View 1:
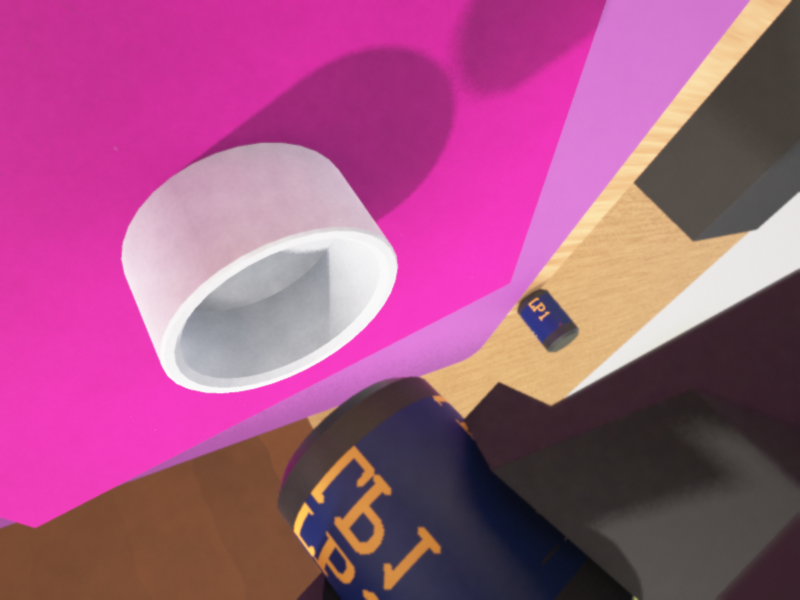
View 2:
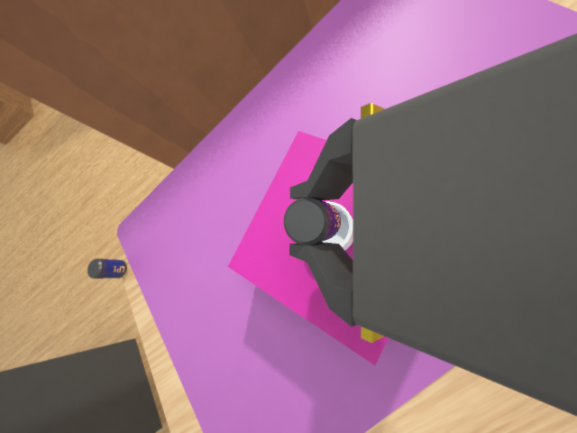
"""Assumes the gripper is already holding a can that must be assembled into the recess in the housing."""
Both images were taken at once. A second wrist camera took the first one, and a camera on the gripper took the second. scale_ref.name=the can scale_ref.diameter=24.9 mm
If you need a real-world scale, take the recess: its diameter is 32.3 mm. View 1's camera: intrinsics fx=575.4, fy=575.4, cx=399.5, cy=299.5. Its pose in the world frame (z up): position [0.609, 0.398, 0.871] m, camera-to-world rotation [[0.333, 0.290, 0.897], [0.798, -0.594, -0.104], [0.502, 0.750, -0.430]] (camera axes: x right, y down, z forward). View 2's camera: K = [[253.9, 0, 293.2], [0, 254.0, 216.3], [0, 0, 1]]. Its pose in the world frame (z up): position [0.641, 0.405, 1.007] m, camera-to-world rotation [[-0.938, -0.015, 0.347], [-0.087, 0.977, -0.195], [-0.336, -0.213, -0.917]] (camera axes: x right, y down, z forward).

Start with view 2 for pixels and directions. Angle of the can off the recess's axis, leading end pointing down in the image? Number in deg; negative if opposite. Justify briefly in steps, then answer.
Leading end at (322, 221)
30 mm back along its center line: (308, 221)
If it were straight, that would be at (309, 210)
The difference has a component of 10.8 px down in the image
At about 1.81 px/mm, that's 10.8 / 1.81 = 6.0 mm
Its tail end leans asin(6.0 / 30) = 12° that way, so its leading end points up in the image
Final answer: -12

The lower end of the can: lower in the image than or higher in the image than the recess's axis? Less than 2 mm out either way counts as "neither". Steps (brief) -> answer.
Leading end at (322, 221), recess at (326, 226)
Gap along the axis ≈ 20.9 mm
Pushed straight in, it lands at (329, 226)
Its miss has a component of 0.4 px down in the image
Scale that way ≈ 1.36 px/mm
Offset = 0.4 / 1.36 = 0.3 mm
Final answer: neither

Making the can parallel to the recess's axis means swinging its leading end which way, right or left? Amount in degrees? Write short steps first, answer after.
Leading end at (322, 221)
30 mm back along its center line: (308, 221)
If it were straight, that would be at (309, 210)
The difference has a component of 1.6 px left
At about 1.79 px/mm, that's 1.6 / 1.79 = 0.9 mm
Its tail end leans asin(0.9 / 30) = 2° that way, so its leading end points right
Final answer: Left, 2 deg
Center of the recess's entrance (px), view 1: (290, 320)
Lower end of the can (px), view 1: (348, 436)
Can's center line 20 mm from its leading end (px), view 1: (454, 559)
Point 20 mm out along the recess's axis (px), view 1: (352, 432)
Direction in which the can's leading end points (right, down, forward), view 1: [-0.66, -0.62, 0.43]
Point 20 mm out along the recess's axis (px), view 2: (319, 221)
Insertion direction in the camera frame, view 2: [0.34, 0.21, 0.92]
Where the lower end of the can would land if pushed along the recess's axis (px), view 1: (283, 315)
